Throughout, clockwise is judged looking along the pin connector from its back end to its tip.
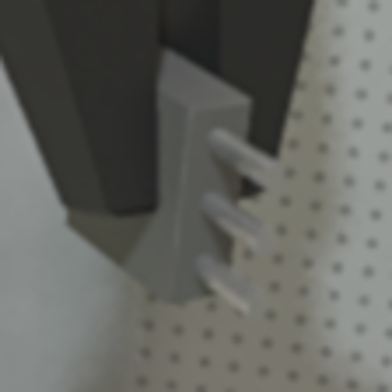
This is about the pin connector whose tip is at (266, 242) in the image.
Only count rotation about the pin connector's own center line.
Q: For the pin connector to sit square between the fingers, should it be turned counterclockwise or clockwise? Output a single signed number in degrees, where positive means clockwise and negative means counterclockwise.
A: -2
